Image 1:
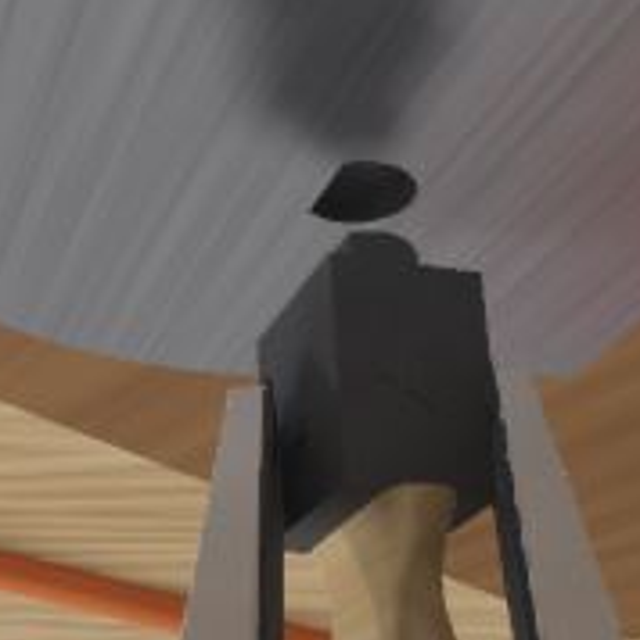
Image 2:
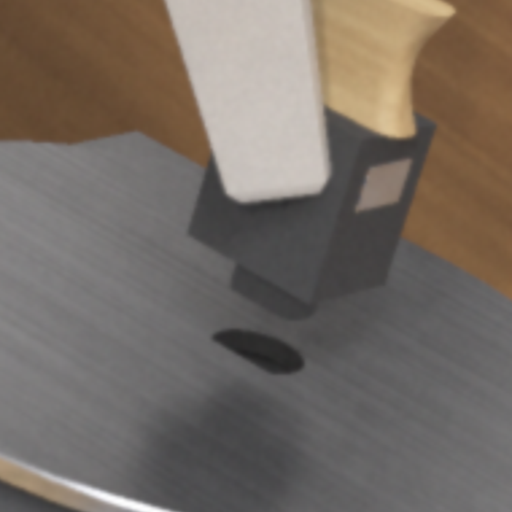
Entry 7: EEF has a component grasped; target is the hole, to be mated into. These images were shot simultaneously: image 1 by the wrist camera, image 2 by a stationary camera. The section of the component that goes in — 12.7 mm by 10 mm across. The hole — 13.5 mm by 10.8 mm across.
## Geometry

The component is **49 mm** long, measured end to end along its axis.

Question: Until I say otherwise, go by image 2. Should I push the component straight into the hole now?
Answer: Yes. It's lined up and straight, so guide it straight in.
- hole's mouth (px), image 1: (358, 193)
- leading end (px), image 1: (361, 257)
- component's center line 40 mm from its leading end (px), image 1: (385, 605)
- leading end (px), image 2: (272, 300)
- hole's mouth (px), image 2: (257, 351)
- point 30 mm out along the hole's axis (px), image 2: (316, 161)
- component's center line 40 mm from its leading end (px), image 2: (353, 41)
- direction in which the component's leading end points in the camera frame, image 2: [-0.18, 0.88, 0.44]
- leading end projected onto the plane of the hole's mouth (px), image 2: (256, 351)
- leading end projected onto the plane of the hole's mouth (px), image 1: (356, 192)
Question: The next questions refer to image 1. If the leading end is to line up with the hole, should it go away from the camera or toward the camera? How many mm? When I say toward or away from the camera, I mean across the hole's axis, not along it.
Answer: away, 0.1 mm
